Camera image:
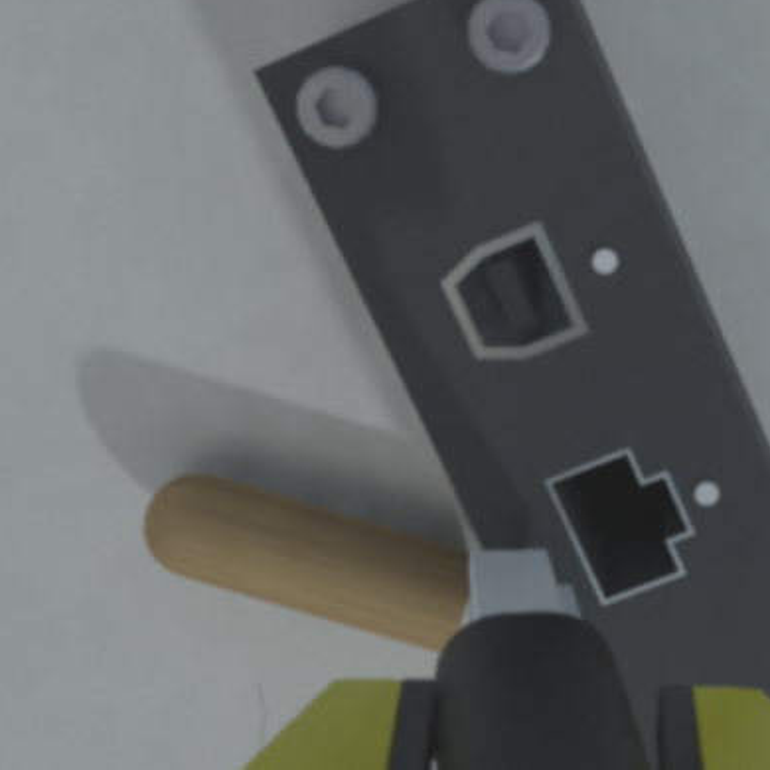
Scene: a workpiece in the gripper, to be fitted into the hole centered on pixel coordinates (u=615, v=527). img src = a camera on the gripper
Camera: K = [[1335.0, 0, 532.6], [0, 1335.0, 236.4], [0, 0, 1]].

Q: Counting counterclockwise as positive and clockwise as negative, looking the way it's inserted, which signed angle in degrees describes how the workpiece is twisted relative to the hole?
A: -25°
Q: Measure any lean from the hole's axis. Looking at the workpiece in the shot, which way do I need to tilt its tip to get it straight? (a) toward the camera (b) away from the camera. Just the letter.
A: a
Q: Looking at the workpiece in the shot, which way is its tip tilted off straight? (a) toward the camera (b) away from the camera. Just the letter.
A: b
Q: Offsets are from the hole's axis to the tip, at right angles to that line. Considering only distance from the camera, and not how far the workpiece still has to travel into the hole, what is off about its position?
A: It is too far from the camera
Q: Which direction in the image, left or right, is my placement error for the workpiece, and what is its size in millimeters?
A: Left, 9 mm
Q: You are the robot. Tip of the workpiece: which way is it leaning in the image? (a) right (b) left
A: b
